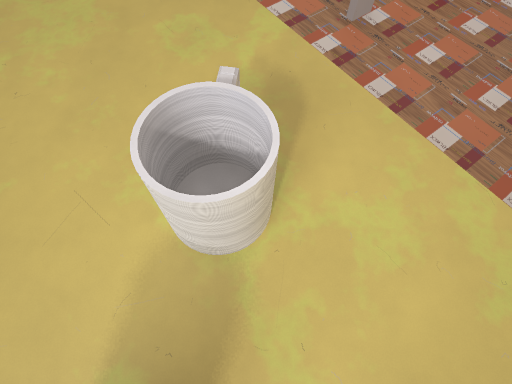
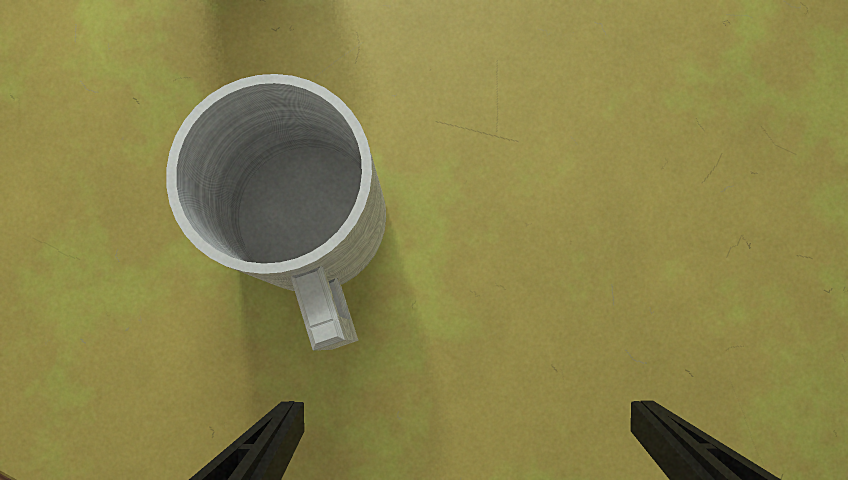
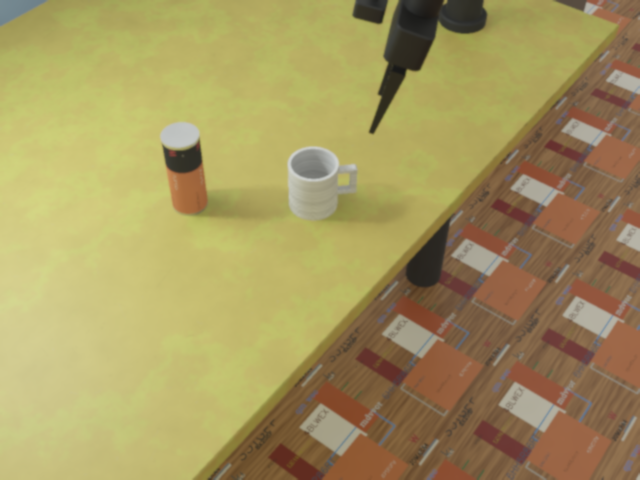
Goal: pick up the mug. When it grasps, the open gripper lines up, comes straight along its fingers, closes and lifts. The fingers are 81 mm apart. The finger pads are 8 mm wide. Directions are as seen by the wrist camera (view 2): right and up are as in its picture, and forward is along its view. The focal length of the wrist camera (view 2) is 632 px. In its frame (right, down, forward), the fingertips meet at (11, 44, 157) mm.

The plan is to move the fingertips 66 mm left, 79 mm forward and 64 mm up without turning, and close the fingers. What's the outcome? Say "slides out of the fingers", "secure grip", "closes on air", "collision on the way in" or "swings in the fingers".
secure grip

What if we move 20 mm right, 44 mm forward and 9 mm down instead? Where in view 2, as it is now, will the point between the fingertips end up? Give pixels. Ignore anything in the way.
(519, 407)

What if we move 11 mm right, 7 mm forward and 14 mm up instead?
(506, 352)

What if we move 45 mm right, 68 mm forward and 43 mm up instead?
(579, 241)

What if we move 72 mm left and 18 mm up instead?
(175, 345)

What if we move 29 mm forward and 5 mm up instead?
(460, 370)

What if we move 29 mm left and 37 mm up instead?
(351, 269)
